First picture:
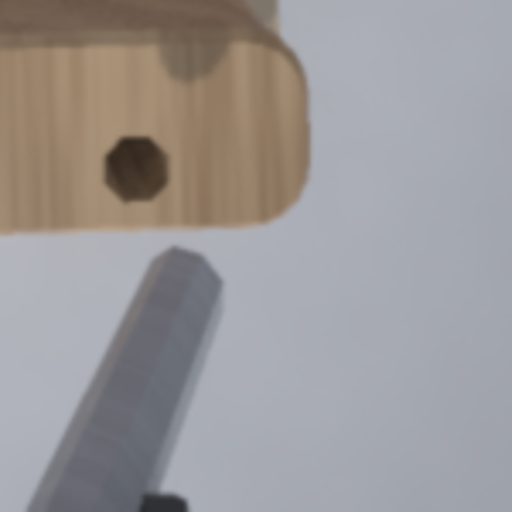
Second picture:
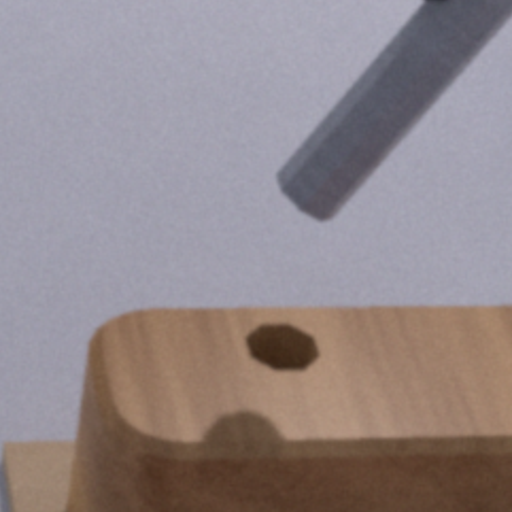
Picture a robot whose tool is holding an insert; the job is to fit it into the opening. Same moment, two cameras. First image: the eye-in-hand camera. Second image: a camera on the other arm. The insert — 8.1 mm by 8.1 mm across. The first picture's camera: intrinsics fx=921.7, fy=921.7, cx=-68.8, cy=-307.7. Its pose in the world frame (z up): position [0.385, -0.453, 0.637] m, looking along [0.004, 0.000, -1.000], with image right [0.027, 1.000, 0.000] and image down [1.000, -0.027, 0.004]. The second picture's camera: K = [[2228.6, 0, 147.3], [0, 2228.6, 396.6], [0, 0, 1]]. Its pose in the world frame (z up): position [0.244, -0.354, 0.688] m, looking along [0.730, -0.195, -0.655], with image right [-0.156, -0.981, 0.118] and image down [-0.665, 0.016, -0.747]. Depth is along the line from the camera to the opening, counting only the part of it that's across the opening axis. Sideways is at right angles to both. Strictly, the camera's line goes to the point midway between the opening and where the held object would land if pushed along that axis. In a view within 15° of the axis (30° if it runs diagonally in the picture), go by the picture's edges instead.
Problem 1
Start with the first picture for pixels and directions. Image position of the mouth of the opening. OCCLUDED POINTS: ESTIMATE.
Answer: (136, 169)
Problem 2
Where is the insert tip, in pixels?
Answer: (187, 284)
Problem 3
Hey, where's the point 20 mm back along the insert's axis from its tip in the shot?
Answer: (134, 408)
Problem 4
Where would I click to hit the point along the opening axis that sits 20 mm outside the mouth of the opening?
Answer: (174, 258)
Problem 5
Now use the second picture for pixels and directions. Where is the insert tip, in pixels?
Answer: (303, 197)
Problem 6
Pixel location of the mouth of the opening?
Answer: (282, 347)
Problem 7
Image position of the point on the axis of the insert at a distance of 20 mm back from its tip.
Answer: (409, 75)
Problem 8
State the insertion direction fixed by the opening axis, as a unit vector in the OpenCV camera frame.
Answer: [-0.12, 0.75, 0.65]
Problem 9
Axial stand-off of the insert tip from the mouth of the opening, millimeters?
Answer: 22.7 mm
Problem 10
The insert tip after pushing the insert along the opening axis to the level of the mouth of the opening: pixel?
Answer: (274, 340)
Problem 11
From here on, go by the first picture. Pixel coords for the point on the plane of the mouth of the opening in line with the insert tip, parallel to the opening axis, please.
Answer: (142, 178)
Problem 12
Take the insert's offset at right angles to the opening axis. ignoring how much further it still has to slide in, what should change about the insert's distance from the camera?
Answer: make it closer
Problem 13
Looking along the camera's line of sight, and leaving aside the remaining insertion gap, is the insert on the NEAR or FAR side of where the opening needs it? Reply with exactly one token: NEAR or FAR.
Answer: FAR
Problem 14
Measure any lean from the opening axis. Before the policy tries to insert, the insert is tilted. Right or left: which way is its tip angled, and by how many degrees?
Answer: Right, 27.8 degrees
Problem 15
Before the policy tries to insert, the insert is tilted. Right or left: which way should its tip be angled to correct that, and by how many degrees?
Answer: Left, 27.8 degrees
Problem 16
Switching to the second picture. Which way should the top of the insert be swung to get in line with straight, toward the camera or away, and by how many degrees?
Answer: Toward the camera, 11.5°
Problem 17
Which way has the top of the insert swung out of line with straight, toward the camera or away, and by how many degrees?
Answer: Away from the camera, 11.5°
